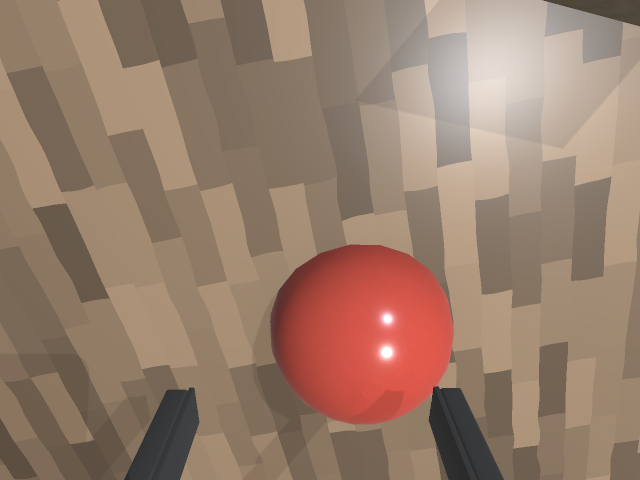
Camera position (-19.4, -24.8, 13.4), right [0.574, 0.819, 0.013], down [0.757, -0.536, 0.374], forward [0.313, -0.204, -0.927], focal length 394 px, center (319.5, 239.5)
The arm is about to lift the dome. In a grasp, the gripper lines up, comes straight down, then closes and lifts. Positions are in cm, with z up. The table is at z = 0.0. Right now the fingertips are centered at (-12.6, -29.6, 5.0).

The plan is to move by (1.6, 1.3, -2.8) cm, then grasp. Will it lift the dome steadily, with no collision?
No.

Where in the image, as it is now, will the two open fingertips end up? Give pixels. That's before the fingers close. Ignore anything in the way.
(278, 356) and (464, 355)

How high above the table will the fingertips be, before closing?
2.2 cm

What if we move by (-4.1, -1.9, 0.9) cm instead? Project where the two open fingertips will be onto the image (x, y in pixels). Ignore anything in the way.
(9, 362) and (288, 360)
